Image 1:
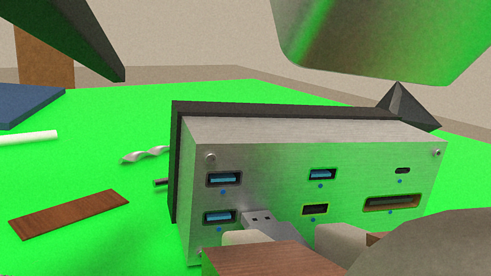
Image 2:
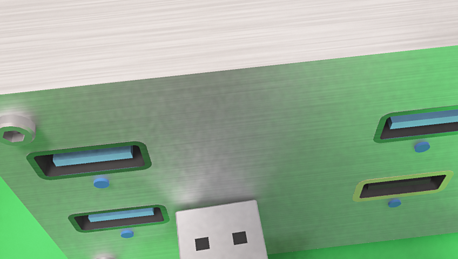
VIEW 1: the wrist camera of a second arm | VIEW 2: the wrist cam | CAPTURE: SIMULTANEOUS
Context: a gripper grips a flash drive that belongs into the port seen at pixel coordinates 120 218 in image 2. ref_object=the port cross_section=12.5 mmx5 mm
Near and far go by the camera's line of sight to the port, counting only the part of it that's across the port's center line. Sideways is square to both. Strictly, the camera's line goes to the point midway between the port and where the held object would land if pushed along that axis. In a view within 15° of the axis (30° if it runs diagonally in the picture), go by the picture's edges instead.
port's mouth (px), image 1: (220, 217)
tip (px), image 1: (254, 215)
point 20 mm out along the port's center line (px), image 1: (235, 250)
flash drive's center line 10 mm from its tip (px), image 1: (264, 230)
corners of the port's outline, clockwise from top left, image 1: (204, 213), (236, 210), (234, 221), (203, 224)
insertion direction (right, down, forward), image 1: [-0.32, -0.35, 0.88]
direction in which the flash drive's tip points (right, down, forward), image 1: [-0.36, -0.34, 0.87]
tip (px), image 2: (216, 211)
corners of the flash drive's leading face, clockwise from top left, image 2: (174, 210), (256, 198), (256, 212), (178, 224)
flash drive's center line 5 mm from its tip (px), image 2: (221, 242)
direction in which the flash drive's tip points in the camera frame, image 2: [-0.15, -0.81, 0.57]
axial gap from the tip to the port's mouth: 0.4 mm
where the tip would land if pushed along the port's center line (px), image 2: (216, 209)
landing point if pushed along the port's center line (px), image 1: (254, 215)
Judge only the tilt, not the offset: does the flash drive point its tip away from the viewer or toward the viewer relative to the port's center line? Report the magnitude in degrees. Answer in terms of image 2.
1 degree away
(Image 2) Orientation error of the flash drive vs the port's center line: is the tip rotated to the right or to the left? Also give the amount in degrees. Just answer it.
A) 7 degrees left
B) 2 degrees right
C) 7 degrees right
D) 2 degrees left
D
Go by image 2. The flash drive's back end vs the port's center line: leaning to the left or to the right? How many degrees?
2 degrees right
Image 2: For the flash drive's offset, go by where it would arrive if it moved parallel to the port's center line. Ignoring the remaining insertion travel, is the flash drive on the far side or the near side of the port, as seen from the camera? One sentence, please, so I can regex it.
It is on the near side.
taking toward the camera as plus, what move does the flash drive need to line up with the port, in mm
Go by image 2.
-1.3 mm
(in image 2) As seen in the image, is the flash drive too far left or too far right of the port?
Too far right
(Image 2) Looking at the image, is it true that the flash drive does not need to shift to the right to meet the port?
Yes
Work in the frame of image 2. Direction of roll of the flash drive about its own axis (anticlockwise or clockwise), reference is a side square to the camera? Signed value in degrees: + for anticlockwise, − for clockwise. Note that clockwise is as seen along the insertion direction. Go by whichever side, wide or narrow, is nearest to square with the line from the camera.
0
